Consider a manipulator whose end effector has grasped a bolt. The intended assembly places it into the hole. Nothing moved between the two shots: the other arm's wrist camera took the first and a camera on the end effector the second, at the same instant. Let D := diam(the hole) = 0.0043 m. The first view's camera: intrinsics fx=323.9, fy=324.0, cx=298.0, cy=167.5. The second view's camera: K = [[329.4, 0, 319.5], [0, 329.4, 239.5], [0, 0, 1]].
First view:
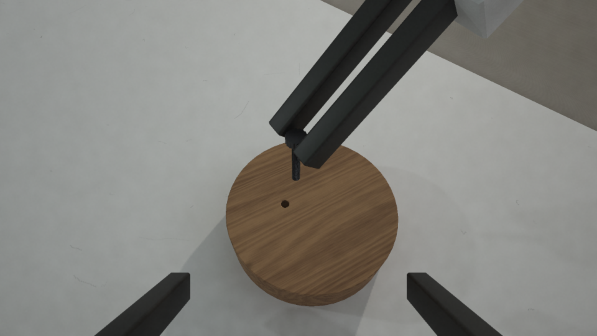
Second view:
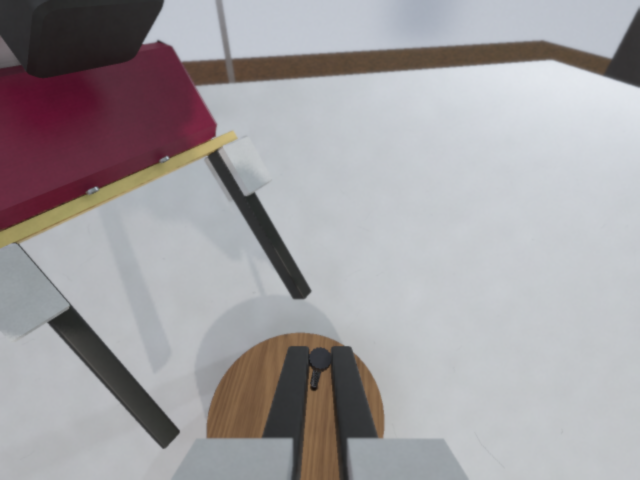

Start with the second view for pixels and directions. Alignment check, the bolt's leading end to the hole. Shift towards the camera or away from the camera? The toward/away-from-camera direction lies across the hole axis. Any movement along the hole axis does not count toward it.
Away
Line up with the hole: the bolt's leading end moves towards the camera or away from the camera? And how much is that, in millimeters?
Away, 6.8 mm
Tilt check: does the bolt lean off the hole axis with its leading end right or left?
Left
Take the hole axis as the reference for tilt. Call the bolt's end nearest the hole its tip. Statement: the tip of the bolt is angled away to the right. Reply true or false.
false
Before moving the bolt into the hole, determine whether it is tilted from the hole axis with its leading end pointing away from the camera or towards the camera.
Away
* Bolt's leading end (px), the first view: (295, 177)
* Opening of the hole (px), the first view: (285, 203)
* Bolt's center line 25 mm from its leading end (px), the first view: (296, 139)
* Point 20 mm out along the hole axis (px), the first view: (284, 183)
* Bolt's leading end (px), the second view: (314, 383)
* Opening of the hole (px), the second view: (314, 386)
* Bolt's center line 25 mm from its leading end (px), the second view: (319, 359)
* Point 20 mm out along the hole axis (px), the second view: (313, 368)
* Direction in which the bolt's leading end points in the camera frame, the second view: [-0.11, 0.70, 0.71]
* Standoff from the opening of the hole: 18.5 mm
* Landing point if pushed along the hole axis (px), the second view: (314, 399)
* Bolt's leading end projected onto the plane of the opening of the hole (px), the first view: (295, 196)
